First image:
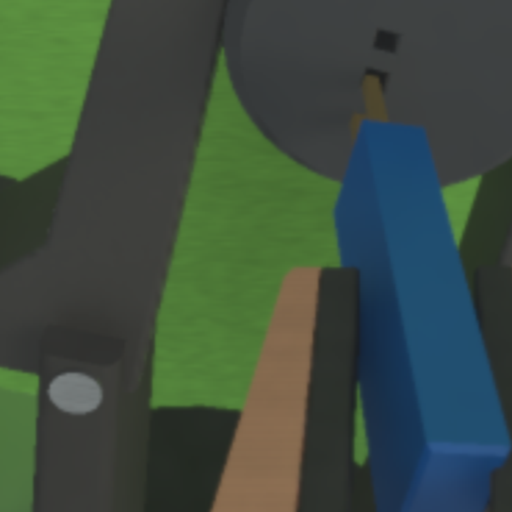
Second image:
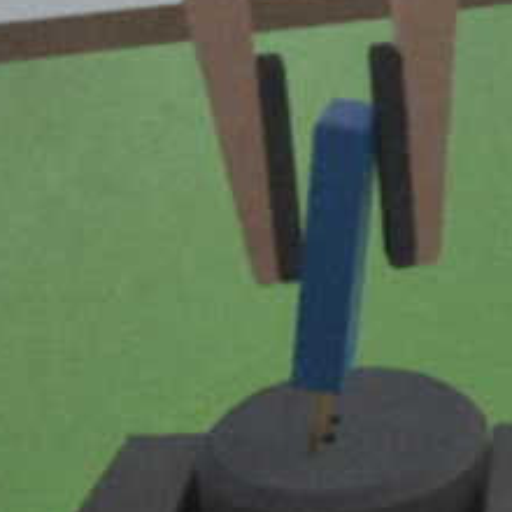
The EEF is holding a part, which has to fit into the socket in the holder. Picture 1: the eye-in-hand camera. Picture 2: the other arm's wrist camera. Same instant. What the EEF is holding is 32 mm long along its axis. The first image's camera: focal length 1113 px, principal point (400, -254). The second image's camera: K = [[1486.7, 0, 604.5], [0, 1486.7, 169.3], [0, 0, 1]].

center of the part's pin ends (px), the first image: (363, 100)
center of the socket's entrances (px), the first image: (380, 62)
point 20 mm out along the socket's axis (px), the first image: (372, 259)
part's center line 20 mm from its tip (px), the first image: (407, 313)
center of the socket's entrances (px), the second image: (327, 428)
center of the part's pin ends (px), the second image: (316, 444)
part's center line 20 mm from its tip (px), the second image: (336, 242)
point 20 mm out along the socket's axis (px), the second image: (308, 229)
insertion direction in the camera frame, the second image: [0.03, 0.95, 0.32]
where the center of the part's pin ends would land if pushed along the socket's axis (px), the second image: (317, 447)
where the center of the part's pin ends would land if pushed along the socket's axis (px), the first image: (364, 98)
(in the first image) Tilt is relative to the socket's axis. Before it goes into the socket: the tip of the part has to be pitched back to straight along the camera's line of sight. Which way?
Away from the lens
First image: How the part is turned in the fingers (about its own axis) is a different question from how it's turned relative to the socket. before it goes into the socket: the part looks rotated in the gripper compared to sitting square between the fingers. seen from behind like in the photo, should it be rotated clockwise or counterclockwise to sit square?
counterclockwise
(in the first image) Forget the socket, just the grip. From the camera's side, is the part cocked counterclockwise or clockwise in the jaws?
clockwise
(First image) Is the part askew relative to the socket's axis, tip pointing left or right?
left
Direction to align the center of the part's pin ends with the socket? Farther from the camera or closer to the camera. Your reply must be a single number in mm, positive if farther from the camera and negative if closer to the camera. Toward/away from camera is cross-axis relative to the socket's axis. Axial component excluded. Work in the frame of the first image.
-3
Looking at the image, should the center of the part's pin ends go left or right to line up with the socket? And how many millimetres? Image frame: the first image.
1 mm right
